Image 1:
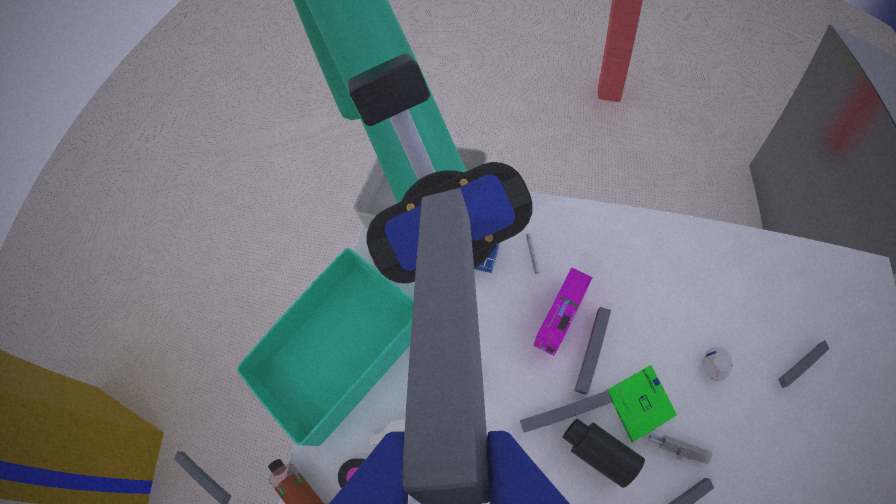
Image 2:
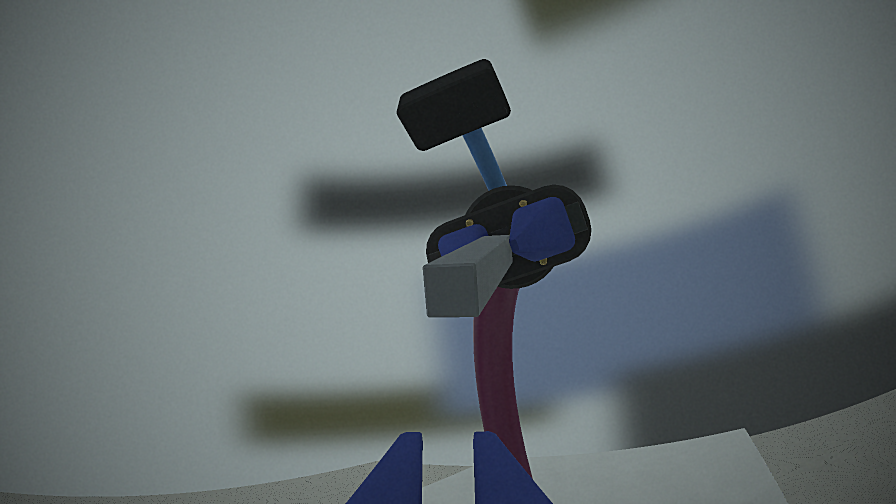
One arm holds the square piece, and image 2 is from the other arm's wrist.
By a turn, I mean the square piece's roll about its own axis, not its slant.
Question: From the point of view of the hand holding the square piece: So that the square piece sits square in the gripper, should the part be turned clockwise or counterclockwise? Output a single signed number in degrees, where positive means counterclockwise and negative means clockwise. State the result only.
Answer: -16

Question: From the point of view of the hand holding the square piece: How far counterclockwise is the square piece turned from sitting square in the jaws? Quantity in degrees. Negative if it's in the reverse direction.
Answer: 16

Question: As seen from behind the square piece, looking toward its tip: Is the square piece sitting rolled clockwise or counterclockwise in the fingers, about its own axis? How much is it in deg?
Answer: counterclockwise, 16 degrees

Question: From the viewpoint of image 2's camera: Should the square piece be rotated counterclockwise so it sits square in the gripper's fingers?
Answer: yes
